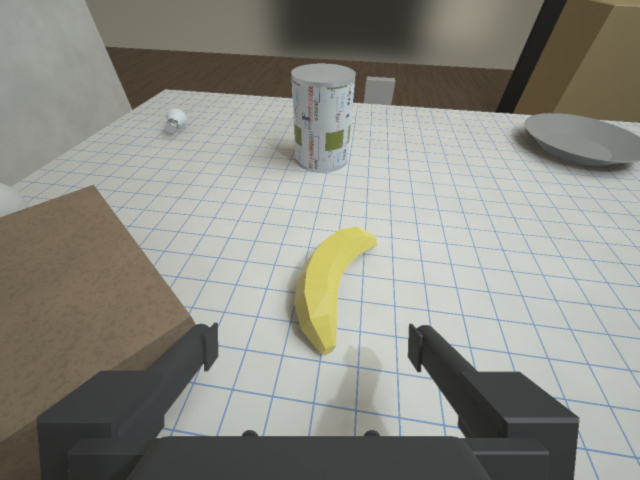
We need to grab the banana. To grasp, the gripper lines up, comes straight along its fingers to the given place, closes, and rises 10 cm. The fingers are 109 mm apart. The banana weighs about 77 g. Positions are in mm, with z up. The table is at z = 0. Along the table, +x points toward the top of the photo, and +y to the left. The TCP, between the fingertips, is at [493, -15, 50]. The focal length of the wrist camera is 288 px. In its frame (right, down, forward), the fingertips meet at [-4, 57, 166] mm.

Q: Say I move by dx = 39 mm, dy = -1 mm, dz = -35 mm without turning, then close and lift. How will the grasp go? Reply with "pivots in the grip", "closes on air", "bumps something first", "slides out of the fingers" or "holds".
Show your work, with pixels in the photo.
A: Open fingertips: [242, 311] and [386, 312]
Their height above the table: 15 mm
Way in: clear.
The fingers overlap it by 15 mm from their tips.
Width at the pads: 29 mm
Once gripped, the pads press on it about 10° from head-on.
Weight: about 77 g
Center of mass: [330, 271]
The pads can hold that.
Answer: holds

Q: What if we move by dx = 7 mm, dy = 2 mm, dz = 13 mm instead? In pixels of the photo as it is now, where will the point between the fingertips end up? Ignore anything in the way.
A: [309, 317]

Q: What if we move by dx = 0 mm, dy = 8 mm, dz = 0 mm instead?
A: [299, 339]

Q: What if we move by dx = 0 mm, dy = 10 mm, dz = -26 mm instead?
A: [297, 358]

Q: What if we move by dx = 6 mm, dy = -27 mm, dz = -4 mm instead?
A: [359, 333]
